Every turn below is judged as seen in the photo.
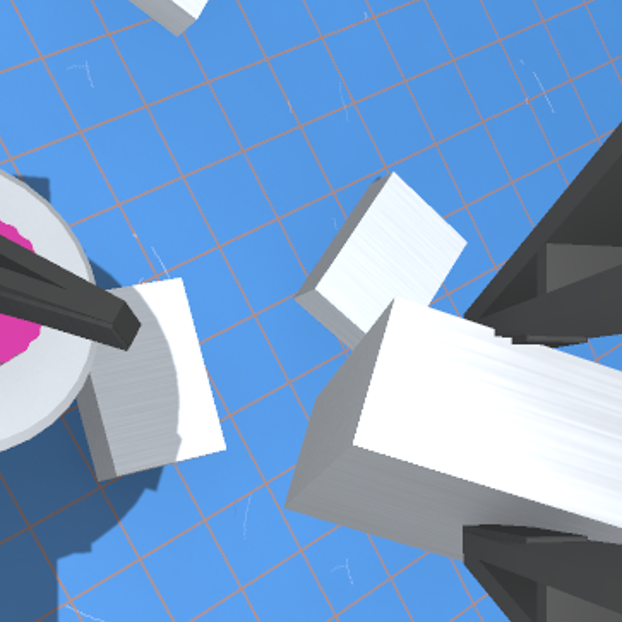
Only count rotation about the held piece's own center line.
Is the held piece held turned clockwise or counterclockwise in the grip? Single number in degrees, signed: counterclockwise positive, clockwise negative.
-17
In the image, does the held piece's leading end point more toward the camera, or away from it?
Away
